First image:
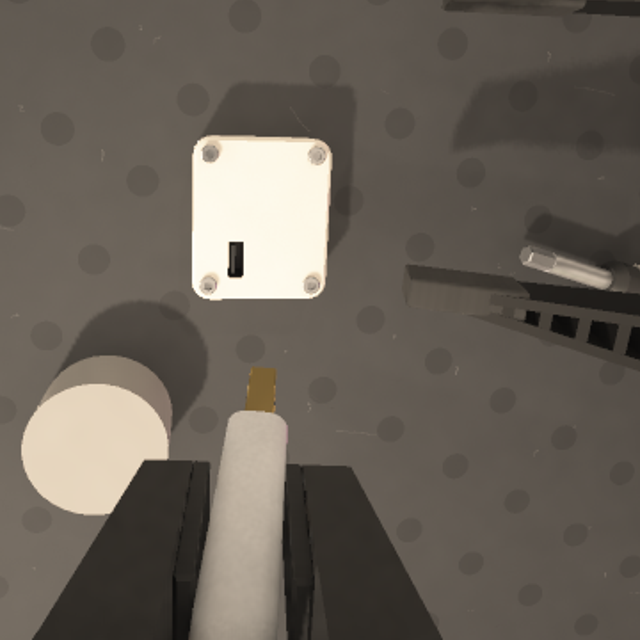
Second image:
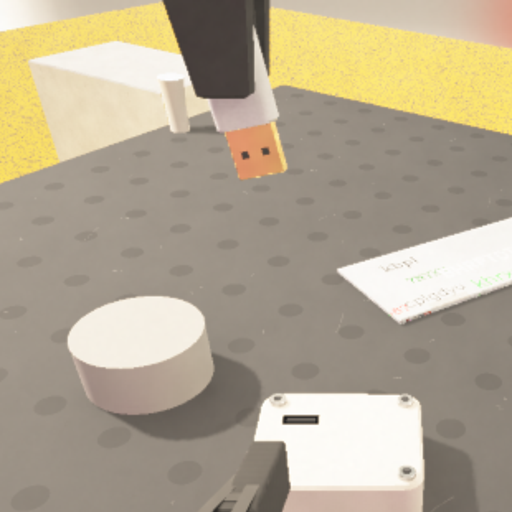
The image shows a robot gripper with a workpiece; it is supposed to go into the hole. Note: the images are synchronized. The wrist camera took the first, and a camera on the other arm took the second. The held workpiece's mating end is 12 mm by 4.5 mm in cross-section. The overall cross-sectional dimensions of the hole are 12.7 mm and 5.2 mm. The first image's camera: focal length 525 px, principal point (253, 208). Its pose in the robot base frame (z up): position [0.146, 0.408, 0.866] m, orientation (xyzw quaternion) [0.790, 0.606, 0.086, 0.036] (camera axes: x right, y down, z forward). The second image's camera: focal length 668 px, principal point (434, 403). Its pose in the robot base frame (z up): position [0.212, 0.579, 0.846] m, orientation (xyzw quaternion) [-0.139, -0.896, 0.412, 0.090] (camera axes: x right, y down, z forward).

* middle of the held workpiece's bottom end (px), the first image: (262, 393)
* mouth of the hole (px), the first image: (235, 259)
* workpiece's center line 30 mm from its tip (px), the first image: (244, 556)
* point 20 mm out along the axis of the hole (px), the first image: (239, 276)
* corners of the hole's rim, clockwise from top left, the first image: (228, 241), (243, 241), (243, 277), (227, 277)
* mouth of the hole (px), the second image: (300, 419)
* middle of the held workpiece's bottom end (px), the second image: (264, 174)
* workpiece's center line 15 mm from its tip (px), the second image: (245, 112)
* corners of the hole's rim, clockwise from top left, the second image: (282, 414), (320, 414), (319, 424), (280, 424)
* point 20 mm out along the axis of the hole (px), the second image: (295, 373)
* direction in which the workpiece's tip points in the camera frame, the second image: [0.18, 0.85, 0.50]
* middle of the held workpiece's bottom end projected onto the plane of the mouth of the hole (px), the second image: (293, 419)
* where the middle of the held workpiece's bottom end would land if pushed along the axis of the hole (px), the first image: (235, 267)

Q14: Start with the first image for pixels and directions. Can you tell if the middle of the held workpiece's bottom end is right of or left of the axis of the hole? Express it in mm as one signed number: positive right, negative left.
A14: -1

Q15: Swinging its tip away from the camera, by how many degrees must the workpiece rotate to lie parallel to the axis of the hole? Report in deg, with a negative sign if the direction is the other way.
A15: 10

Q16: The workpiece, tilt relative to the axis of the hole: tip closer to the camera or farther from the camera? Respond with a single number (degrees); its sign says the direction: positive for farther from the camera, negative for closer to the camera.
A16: -10

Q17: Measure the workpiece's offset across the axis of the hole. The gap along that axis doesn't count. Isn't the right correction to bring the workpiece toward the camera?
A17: Yes

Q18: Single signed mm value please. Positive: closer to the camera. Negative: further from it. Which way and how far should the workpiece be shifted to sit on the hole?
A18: 2

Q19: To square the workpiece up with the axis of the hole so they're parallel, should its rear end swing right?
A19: yes

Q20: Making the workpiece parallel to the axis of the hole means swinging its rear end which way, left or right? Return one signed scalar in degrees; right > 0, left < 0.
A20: 13

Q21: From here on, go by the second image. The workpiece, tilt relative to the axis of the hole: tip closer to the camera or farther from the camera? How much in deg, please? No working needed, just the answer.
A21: closer, 13 degrees

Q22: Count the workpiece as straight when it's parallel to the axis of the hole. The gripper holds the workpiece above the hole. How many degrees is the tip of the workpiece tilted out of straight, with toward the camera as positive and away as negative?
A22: +13°
